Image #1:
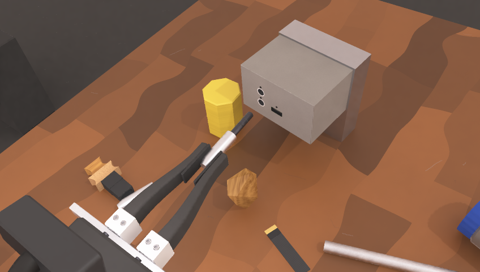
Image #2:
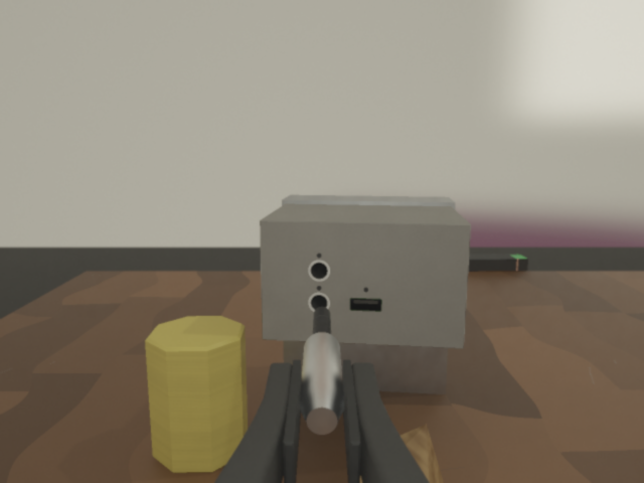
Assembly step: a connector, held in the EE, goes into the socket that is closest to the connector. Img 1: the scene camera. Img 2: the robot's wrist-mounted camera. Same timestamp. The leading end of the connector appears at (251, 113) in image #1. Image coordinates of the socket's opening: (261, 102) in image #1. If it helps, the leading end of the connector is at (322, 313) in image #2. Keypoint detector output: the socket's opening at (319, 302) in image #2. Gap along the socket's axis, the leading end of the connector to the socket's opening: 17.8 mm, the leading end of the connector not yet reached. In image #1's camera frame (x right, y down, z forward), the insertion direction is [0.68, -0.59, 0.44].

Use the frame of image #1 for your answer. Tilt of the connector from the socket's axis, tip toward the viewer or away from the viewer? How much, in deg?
Away, 1°

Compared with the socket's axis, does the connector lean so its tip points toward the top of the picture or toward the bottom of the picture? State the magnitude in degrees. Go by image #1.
Up, 7°

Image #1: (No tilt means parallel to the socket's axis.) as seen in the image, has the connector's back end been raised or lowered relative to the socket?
it's been lowered.

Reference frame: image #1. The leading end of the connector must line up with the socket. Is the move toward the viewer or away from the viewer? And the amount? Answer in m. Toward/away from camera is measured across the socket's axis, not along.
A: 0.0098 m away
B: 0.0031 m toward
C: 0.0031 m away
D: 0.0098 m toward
C

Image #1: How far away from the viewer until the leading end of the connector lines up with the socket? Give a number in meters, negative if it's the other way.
0.0031
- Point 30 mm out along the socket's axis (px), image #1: (239, 120)
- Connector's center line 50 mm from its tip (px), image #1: (217, 151)
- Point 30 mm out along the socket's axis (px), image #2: (309, 329)
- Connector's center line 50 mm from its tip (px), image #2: (322, 380)
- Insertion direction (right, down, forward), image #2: [0.11, -0.19, 0.98]
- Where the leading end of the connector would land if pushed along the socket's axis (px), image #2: (326, 299)
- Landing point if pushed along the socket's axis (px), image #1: (263, 102)

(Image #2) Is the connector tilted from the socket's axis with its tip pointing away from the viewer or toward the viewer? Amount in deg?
0°

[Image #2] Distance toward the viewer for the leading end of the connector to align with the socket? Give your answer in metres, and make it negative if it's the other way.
-0.0025

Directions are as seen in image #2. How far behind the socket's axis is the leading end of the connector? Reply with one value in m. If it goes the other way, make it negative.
-0.0025

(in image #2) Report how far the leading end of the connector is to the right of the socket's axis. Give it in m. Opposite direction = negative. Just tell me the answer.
0.0025

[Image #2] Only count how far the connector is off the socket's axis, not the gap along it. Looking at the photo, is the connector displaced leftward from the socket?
No
